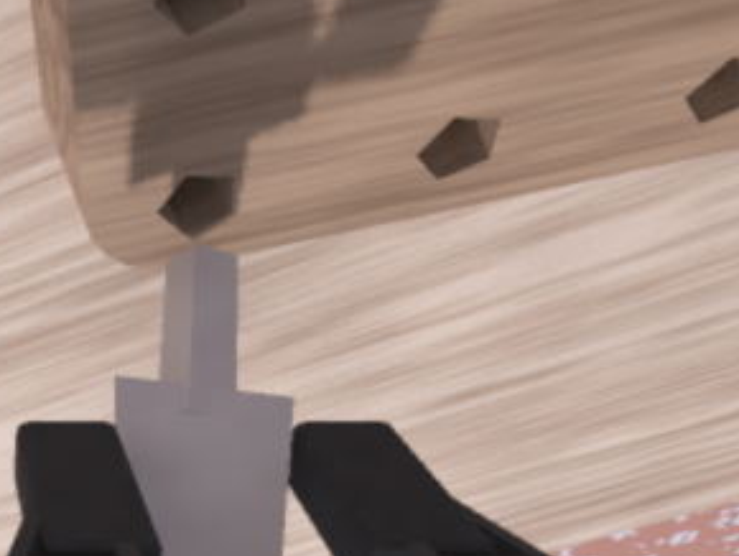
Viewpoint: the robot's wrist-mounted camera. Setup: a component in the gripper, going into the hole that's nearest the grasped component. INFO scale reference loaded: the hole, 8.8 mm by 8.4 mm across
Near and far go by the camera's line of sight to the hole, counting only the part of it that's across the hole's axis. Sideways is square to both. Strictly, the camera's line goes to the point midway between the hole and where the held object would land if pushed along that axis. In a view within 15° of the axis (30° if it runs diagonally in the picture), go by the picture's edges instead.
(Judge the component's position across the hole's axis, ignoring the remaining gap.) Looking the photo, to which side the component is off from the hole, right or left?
Left

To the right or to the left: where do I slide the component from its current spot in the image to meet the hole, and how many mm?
To the right, 2.3 mm

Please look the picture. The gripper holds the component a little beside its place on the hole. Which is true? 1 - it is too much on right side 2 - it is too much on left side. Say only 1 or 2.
2

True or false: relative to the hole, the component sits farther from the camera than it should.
True

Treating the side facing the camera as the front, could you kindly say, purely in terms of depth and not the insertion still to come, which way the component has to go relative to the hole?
Toward the front

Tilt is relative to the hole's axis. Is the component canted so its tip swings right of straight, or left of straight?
Right

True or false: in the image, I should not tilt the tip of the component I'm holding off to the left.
False

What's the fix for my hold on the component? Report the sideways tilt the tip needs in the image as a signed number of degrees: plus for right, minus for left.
-23°

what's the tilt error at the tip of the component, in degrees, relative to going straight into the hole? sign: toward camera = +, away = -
+3°

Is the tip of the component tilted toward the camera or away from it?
toward

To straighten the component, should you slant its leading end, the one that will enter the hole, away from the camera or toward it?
away
